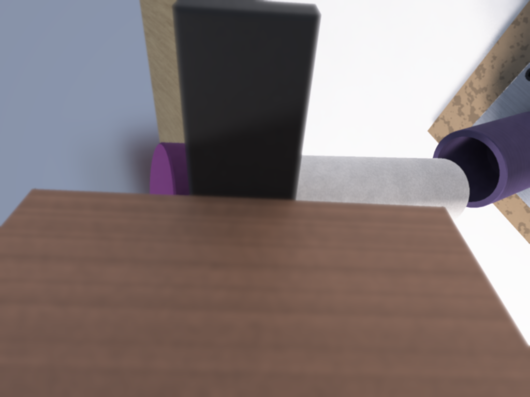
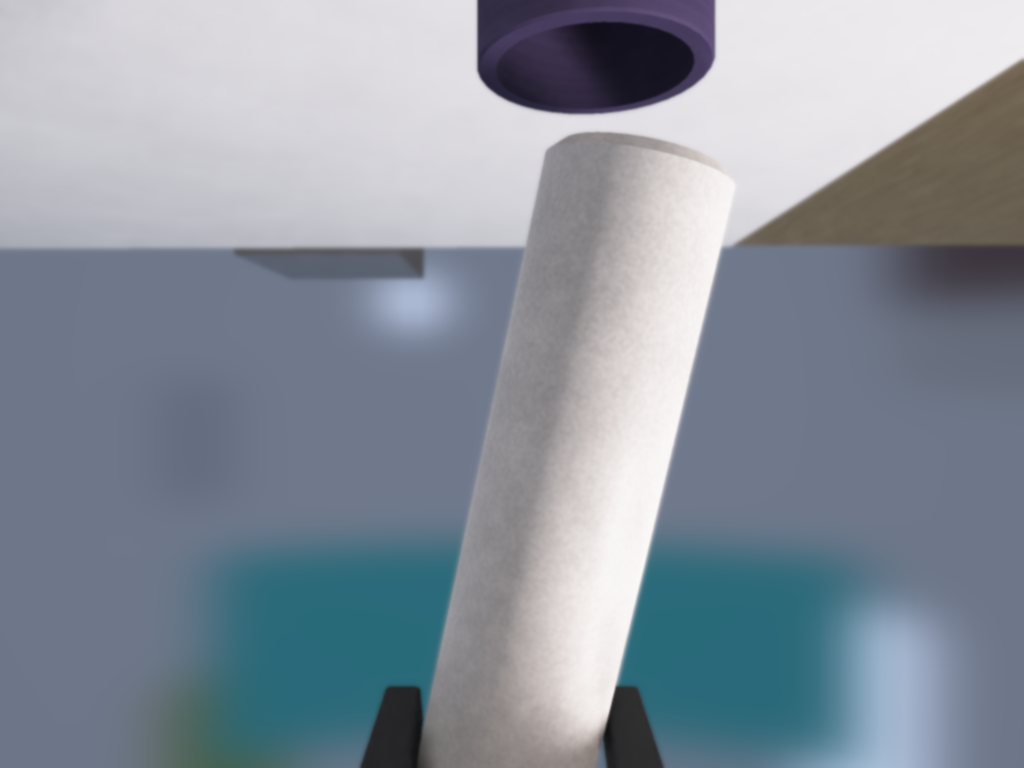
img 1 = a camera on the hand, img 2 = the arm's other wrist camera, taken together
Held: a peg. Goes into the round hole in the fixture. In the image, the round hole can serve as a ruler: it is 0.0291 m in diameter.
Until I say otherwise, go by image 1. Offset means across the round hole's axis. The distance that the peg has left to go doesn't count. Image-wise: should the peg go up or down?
Up
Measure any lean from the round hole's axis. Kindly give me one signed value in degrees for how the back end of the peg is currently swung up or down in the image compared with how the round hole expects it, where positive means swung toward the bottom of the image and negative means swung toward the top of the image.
-12°
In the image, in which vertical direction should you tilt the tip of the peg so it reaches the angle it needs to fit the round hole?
Up
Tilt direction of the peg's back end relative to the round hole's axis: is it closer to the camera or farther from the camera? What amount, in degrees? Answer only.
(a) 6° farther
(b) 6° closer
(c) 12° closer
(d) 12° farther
b
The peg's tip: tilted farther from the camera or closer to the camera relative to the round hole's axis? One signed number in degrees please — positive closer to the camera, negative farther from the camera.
-6
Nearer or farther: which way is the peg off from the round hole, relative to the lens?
Farther
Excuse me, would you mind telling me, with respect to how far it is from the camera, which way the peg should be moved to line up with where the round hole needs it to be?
Nearer the camera
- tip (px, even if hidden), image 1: (440, 191)
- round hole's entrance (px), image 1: (465, 169)
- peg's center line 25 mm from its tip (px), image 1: (399, 192)
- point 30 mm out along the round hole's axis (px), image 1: (416, 186)
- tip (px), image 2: (641, 158)
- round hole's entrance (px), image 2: (593, 71)
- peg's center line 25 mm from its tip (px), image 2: (603, 324)
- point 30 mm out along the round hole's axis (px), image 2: (593, 273)
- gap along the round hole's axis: 13.3 mm
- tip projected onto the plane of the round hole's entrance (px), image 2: (641, 68)
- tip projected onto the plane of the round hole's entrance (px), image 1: (461, 183)
